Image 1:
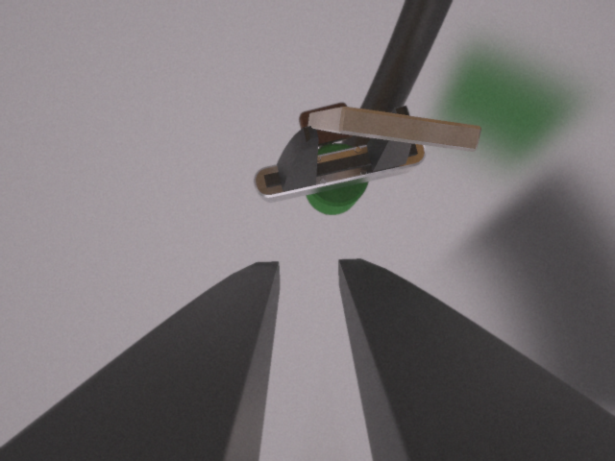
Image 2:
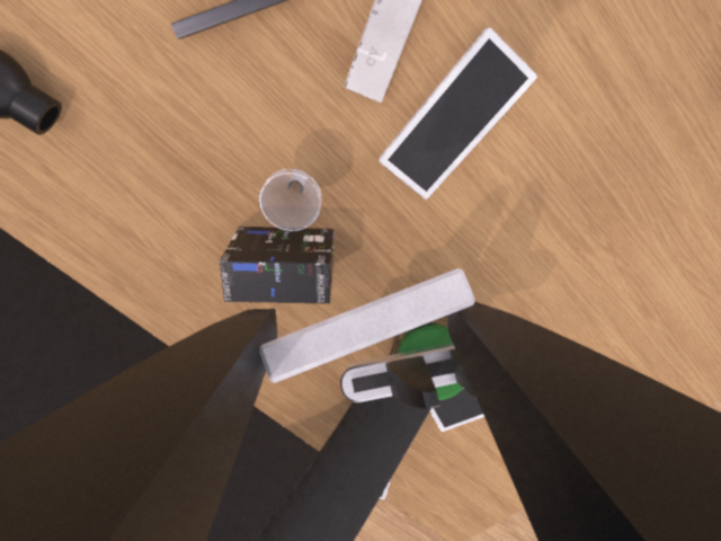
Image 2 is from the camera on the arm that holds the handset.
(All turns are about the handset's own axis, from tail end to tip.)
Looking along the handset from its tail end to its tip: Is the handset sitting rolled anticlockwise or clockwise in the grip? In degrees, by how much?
19.3 degrees anticlockwise
